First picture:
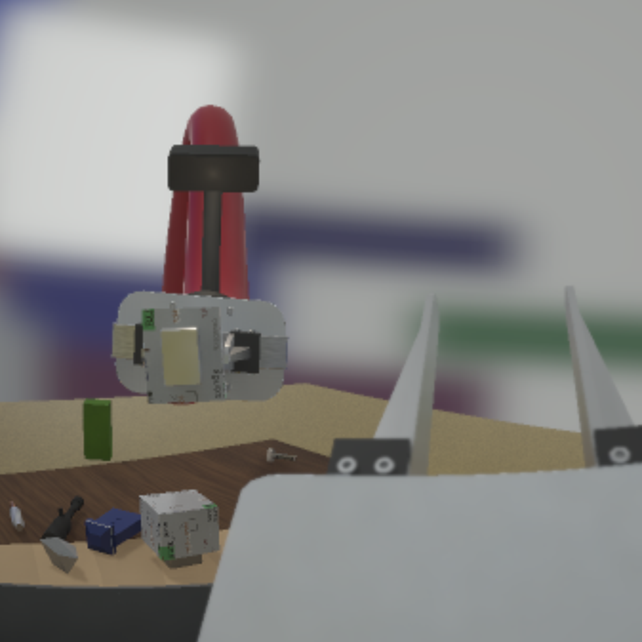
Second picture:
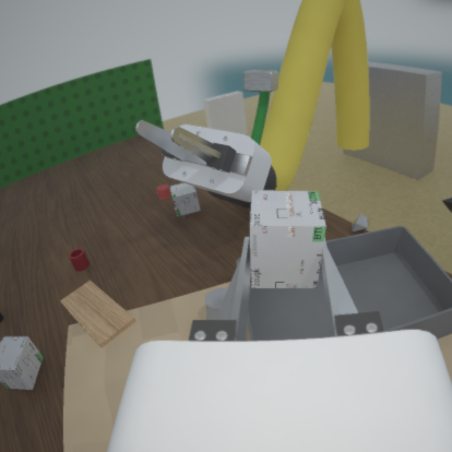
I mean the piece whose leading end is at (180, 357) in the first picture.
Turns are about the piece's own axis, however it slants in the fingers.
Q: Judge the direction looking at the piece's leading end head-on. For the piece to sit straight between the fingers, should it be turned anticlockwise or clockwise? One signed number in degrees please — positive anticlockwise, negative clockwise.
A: -6
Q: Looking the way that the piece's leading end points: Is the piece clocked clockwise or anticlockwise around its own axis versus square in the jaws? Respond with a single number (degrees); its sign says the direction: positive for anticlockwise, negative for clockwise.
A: -6
